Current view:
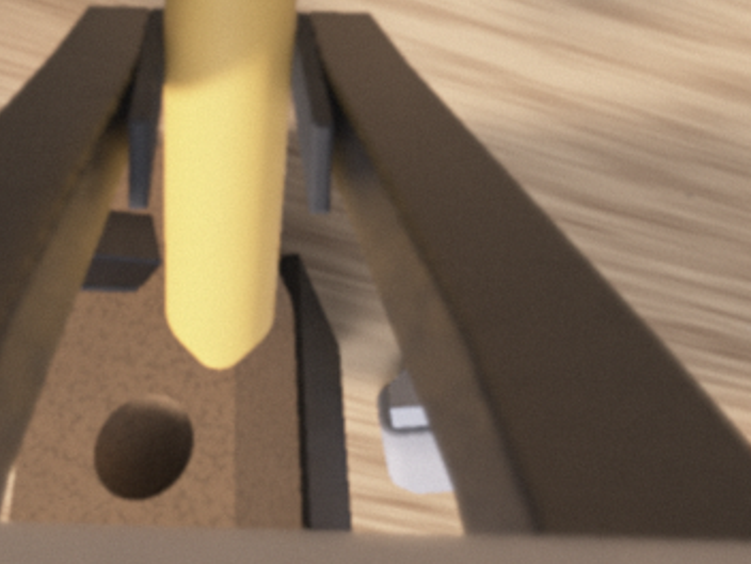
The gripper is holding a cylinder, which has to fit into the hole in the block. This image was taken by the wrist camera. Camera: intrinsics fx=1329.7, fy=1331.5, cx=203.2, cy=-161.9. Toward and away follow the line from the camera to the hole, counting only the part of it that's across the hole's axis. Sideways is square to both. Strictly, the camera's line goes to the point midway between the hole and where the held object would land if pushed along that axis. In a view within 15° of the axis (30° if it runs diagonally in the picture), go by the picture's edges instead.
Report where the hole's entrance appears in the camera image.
(143,446)
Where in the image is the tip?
(219,344)
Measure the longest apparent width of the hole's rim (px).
112 px
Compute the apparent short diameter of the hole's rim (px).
94 px
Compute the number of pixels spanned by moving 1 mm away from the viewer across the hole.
5.7
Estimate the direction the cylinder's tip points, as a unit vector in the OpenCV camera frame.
[-0.01, 0.80, 0.60]
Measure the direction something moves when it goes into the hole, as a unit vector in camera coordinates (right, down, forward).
[0.28, 0.73, 0.62]
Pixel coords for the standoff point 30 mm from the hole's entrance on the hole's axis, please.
(79,352)
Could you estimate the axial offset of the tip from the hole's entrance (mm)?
21.2 mm
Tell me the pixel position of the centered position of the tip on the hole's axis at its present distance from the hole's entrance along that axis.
(99,381)
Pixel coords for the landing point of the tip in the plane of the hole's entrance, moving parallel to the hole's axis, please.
(255,411)
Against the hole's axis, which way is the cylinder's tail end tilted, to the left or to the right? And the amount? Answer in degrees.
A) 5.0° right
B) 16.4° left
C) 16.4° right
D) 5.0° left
C
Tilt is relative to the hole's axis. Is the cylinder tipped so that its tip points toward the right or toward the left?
Its tip points toward the left.
